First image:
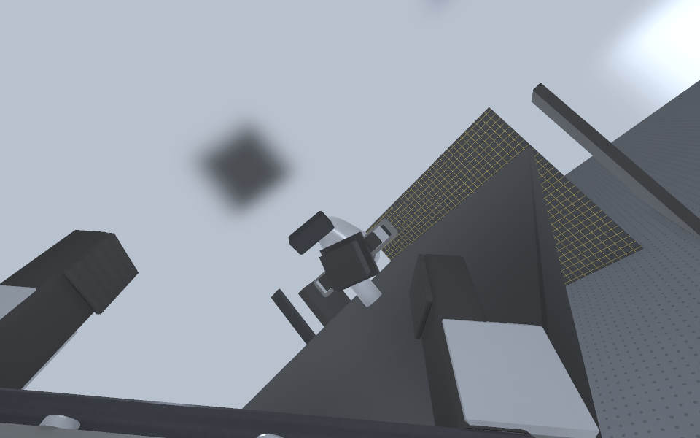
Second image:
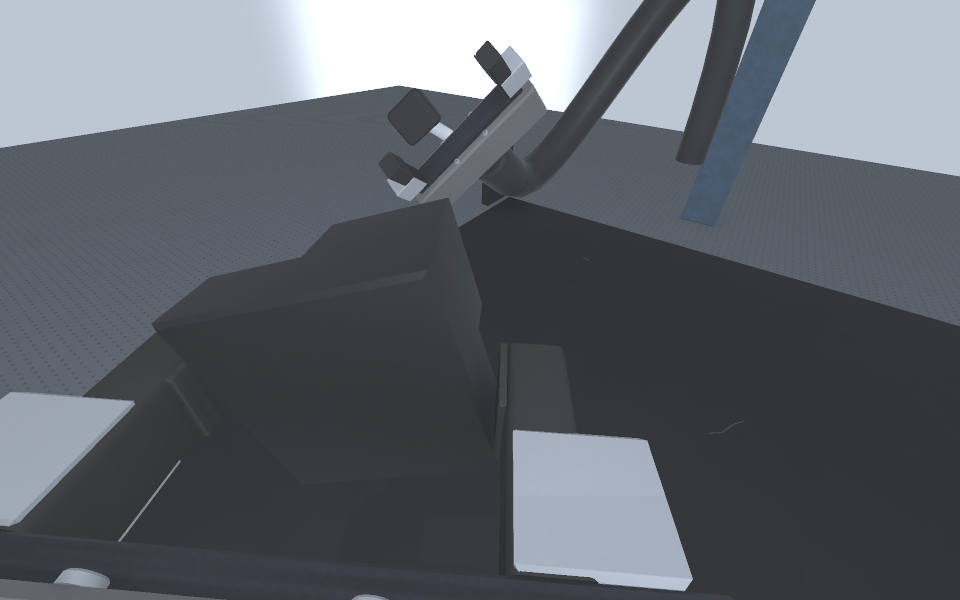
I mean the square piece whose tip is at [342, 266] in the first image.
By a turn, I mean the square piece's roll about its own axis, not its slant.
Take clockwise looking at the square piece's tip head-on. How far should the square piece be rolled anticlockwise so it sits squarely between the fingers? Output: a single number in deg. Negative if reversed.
+17
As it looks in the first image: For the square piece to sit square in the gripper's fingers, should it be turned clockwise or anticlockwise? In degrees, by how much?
17° anticlockwise
